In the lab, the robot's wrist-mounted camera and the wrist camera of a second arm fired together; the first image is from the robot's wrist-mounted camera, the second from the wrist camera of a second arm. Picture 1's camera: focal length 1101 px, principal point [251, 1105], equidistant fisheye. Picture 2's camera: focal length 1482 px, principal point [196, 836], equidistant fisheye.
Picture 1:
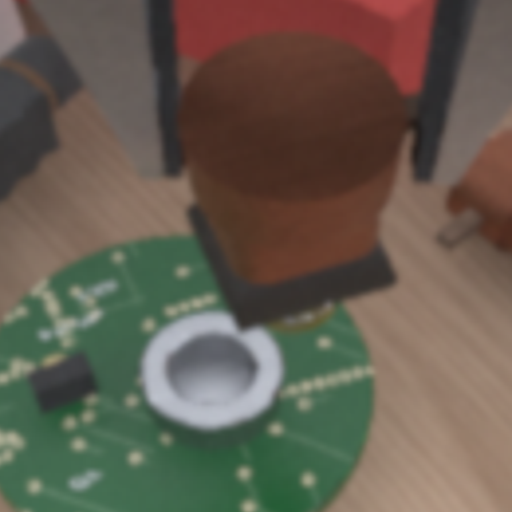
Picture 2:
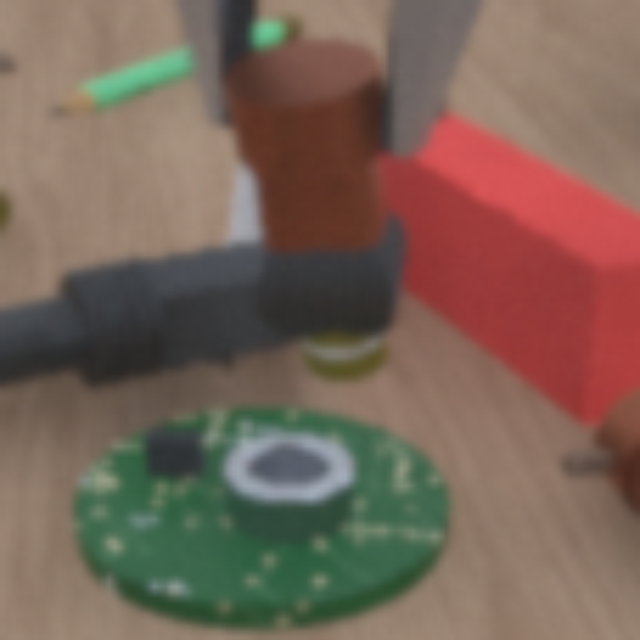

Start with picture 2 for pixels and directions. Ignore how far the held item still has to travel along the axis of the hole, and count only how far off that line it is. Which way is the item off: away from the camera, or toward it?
toward

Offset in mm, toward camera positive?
6 mm

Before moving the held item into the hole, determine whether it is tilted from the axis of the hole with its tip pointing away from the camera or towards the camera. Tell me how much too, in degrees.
10 deg away

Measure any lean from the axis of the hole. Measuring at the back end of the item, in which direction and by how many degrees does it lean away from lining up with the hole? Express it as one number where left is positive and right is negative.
+7°

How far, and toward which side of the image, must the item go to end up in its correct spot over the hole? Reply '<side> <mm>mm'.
left 9mm
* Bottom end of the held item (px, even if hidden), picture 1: [290, 292]
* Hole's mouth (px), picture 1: [211, 366]
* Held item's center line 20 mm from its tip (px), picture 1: [291, 229]
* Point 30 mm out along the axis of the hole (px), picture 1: [203, 249]
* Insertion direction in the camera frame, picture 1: [0.00, -0.13, 0.99]
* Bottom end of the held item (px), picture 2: [347, 358]
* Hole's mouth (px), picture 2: [289, 464]
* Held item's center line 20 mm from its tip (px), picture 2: [329, 243]
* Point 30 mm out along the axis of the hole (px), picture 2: [286, 288]
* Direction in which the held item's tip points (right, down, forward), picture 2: [0.19, 0.57, 0.80]
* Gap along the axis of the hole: 22 mm
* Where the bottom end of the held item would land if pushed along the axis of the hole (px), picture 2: [345, 484]
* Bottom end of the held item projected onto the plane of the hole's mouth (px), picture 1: [285, 372]

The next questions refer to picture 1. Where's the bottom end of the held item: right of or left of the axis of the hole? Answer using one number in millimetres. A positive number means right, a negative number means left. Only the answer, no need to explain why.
11
